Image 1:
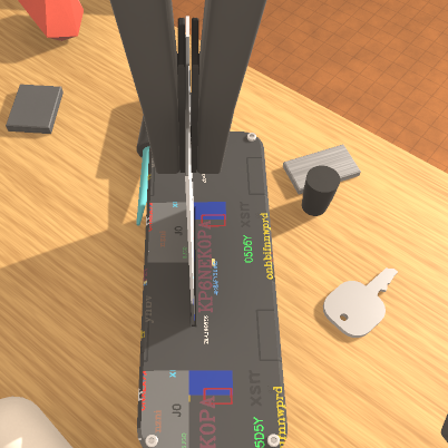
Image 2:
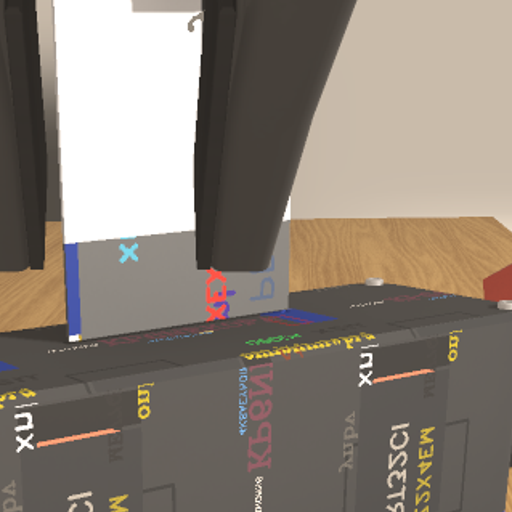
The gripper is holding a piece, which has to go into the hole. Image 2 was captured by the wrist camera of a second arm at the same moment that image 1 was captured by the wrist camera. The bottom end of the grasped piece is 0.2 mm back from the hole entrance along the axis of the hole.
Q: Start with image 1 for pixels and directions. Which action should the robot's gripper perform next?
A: It's lined up and straight, so push it straight in.

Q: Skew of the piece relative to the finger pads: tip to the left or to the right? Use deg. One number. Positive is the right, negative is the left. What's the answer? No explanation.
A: 1.4

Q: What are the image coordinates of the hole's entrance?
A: [192, 263]

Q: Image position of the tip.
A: [192, 262]

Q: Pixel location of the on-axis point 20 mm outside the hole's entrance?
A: [192, 235]

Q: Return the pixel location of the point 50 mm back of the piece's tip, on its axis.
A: [190, 182]

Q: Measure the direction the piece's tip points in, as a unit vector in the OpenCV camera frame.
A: [0.02, 0.43, 0.90]

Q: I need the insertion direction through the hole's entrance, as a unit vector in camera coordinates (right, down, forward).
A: [0.02, 0.43, 0.90]

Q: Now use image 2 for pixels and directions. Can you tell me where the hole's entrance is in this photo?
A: [182, 326]

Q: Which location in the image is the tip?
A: [183, 324]

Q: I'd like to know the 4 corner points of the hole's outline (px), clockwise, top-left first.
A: [69, 342], [281, 310], [285, 311], [72, 343]

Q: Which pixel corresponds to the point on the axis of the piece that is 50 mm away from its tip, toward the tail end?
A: [180, 60]

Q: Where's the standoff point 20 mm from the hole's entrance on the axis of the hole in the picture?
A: [181, 225]

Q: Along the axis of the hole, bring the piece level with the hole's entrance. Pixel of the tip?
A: [183, 326]

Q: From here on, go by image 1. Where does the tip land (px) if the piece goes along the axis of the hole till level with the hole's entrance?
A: [192, 262]
